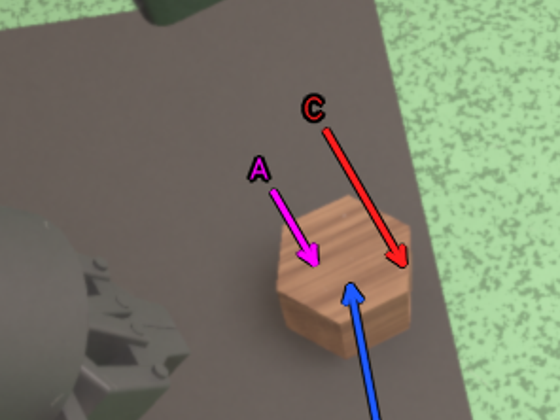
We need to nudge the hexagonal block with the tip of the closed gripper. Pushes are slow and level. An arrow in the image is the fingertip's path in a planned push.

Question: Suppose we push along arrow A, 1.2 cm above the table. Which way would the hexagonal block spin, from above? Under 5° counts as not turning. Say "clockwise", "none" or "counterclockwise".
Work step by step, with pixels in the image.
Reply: The push goes from (273, 192) to (314, 262).
In the image, it goes mostly down.
The center of mass is at (347, 277). Projected to the push's height, it's at (348, 283).
The push's line passes left of the center of mass.
Pushing down, left of the center of mass, turns it counterclockwise.
Answer: counterclockwise
